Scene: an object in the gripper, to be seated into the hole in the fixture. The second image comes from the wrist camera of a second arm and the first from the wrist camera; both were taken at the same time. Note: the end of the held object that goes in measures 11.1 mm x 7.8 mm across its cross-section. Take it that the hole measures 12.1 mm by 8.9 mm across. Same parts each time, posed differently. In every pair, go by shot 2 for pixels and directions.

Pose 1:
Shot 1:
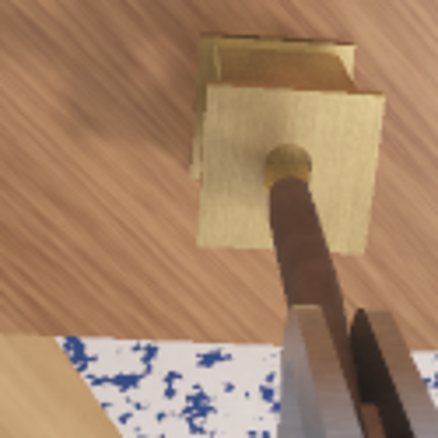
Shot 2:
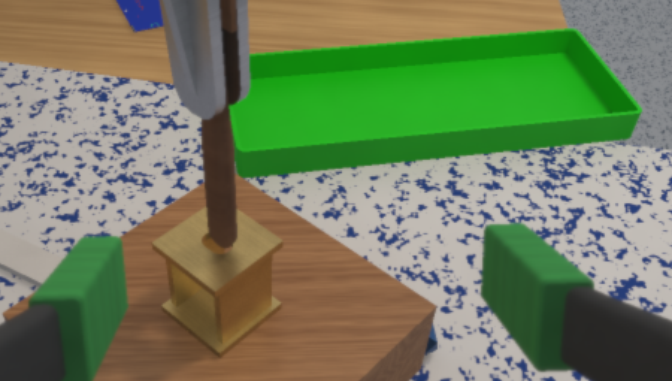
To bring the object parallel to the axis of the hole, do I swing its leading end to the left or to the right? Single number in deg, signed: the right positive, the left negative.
0

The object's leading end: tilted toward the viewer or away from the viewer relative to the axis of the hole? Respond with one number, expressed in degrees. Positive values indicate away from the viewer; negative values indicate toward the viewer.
0

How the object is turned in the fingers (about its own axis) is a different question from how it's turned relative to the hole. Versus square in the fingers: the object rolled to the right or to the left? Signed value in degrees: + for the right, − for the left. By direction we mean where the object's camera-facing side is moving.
0

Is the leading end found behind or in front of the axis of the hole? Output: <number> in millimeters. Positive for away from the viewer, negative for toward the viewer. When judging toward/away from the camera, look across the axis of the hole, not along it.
-3

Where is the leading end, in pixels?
x=223, y=242

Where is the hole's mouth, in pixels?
x=217, y=242

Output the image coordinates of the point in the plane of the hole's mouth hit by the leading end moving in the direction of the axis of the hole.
x=223, y=247

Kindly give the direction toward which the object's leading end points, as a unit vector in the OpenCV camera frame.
[-0.02, 0.68, 0.73]

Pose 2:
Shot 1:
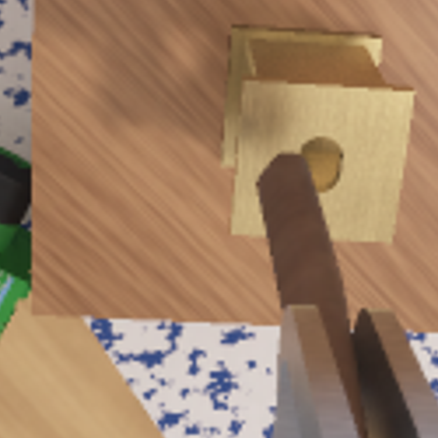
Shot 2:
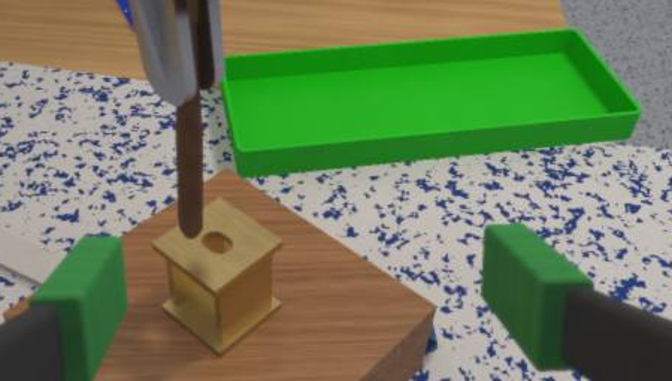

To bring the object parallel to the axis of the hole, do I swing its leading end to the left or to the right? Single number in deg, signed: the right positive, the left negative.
3

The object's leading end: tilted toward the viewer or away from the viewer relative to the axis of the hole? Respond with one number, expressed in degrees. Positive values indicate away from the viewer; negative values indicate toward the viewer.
2

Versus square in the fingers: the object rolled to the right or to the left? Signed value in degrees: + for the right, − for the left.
-32

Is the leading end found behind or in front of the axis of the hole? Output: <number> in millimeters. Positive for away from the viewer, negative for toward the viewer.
-3

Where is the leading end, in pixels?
x=190, y=231

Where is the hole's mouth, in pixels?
x=217, y=242

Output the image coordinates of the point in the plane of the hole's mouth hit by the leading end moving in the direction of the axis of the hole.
x=192, y=251

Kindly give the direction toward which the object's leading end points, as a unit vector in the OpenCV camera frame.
[-0.09, 0.66, 0.75]

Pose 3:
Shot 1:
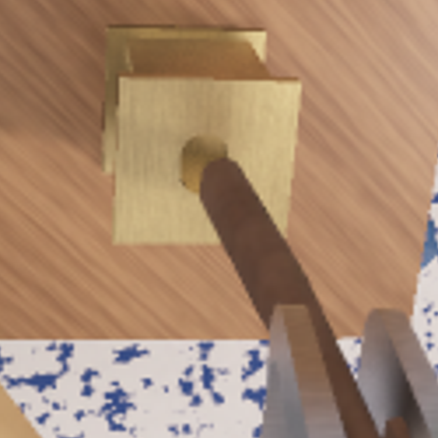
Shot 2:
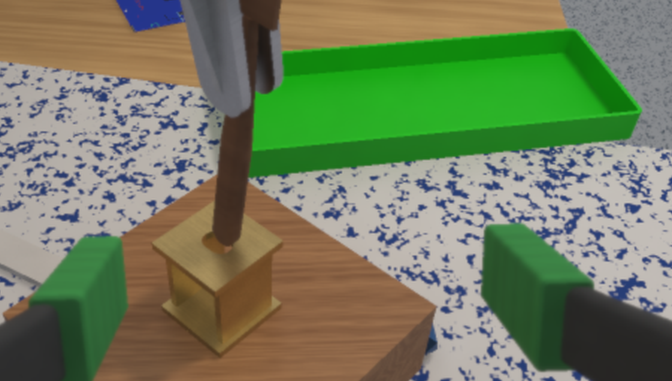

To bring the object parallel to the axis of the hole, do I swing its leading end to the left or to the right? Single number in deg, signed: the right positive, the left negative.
7

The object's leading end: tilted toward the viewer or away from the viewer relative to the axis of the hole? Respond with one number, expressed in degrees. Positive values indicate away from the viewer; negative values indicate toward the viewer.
-2

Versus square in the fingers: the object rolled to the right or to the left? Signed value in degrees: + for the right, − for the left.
-1

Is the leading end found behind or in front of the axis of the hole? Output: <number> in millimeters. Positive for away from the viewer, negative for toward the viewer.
0

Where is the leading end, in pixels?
x=225, y=240

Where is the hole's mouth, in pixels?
x=217, y=242

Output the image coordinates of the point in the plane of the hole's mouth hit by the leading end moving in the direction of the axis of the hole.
x=225, y=241

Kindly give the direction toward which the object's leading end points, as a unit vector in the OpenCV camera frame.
[-0.14, 0.70, 0.70]

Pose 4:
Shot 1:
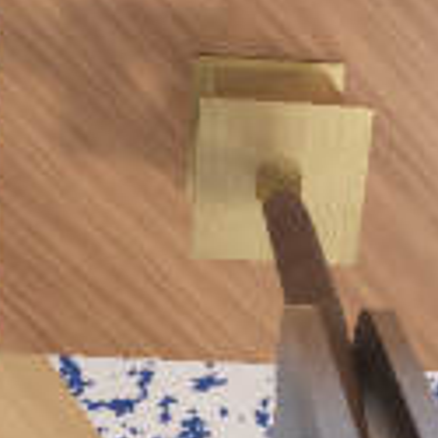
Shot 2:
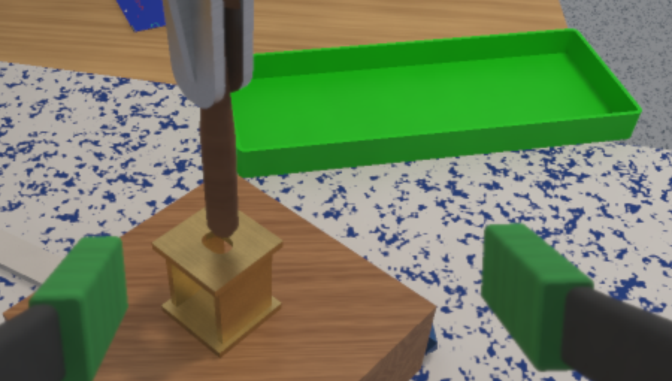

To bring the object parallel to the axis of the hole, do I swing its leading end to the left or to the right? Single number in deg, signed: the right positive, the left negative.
0

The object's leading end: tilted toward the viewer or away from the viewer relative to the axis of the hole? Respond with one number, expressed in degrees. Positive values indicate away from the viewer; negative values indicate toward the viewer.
0

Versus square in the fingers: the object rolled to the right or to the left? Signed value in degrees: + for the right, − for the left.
32

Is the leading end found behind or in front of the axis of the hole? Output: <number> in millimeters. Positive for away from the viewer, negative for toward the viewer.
-1

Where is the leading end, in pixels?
x=223, y=232

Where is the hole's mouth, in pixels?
x=217, y=242

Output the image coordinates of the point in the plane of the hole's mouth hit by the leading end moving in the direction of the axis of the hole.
x=224, y=244

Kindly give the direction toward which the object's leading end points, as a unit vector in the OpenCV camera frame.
[-0.02, 0.68, 0.73]

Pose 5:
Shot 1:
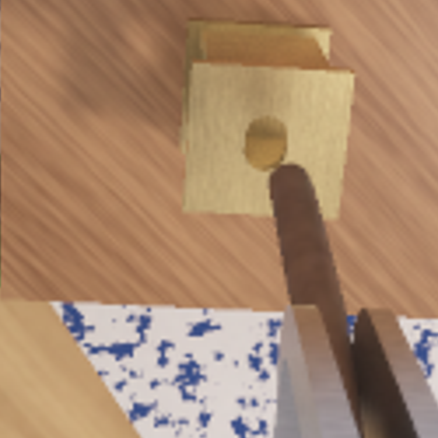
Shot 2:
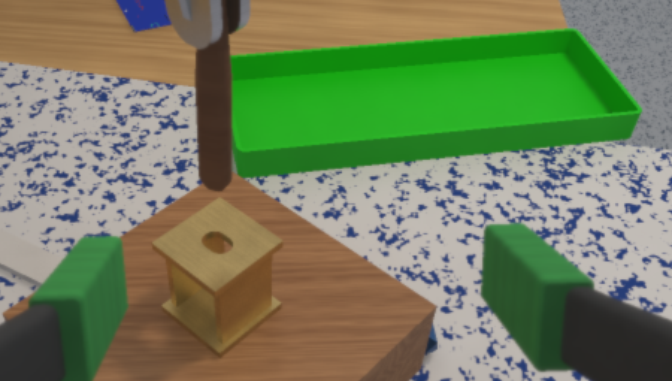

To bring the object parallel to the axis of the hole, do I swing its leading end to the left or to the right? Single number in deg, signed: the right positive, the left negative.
2

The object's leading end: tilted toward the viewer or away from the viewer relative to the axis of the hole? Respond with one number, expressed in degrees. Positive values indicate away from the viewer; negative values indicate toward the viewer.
2

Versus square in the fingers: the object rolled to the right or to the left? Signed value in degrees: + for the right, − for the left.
28

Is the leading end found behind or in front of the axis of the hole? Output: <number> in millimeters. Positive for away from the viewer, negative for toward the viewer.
3

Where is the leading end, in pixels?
x=215, y=186

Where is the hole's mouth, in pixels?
x=217, y=242

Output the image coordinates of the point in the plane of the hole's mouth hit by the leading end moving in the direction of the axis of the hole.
x=218, y=236

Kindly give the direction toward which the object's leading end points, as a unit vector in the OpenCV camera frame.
[-0.06, 0.65, 0.76]
